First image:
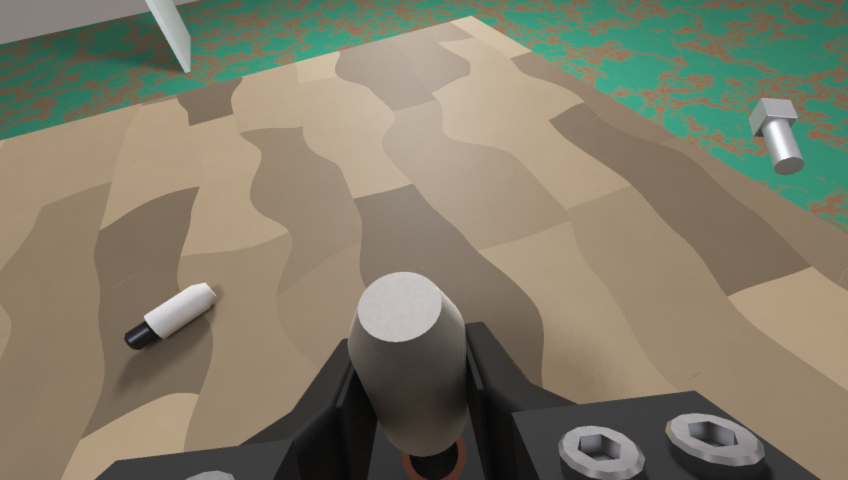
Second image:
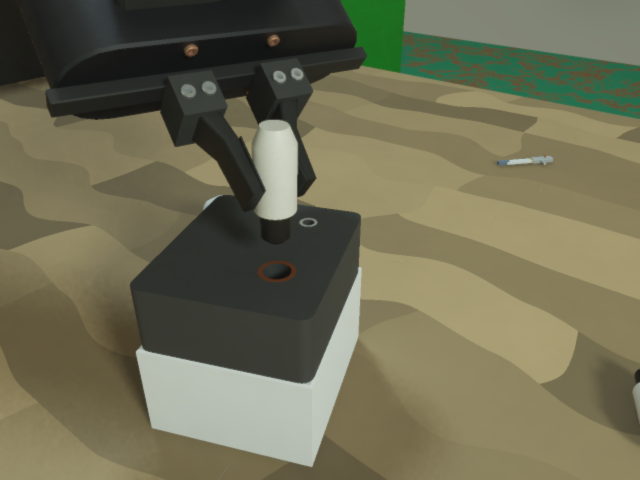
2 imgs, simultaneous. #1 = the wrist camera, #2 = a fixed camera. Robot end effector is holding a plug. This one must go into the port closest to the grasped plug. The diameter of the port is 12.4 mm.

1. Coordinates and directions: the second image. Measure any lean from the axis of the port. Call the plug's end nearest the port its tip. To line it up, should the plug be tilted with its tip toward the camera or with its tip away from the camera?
Tilt it 3° with its tip toward the camera.

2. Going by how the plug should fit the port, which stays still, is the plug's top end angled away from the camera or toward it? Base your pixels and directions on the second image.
The top end is angled 3 degrees toward the camera.

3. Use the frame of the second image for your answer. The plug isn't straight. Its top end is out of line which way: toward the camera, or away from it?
toward
